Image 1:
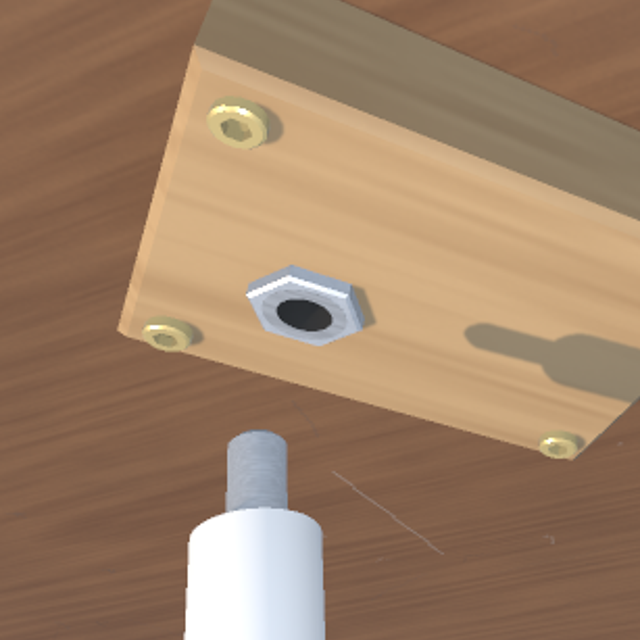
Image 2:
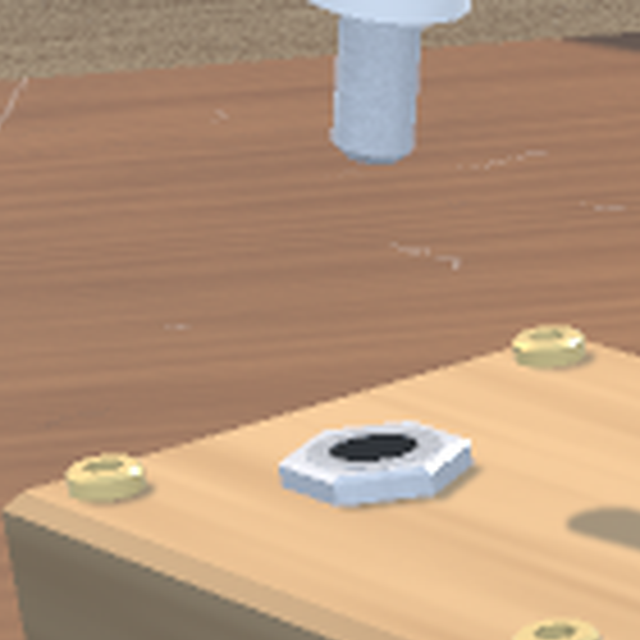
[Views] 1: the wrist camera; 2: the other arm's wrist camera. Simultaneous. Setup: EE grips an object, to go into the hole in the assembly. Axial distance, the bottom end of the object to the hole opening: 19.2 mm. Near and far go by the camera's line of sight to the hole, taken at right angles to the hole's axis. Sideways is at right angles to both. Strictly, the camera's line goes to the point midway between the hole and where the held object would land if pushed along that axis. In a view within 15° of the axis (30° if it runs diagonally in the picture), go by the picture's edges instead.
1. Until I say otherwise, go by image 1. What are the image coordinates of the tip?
(257, 439)
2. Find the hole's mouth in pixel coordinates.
(304, 315)
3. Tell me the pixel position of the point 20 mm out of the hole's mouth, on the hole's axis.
(265, 468)
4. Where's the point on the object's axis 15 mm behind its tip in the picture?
(256, 576)
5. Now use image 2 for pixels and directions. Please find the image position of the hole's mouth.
(374, 448)
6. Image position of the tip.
(371, 154)
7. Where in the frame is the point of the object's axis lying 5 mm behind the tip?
(376, 83)
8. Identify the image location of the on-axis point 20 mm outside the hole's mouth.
(335, 160)
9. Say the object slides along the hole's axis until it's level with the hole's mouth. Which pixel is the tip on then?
(407, 428)
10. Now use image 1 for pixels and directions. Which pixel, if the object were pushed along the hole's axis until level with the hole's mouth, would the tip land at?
(297, 290)
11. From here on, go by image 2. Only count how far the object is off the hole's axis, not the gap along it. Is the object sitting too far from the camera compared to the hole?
Yes
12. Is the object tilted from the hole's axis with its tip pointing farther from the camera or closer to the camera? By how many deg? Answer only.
farther, 6°
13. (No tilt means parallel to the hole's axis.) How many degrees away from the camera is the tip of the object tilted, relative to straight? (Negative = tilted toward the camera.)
6°
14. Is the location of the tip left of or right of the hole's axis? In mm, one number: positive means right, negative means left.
2.5
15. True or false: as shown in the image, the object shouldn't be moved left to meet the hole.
False
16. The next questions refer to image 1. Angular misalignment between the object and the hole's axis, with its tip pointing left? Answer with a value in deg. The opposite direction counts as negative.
12
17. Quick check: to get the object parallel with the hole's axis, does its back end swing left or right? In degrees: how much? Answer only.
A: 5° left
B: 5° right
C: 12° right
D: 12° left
D
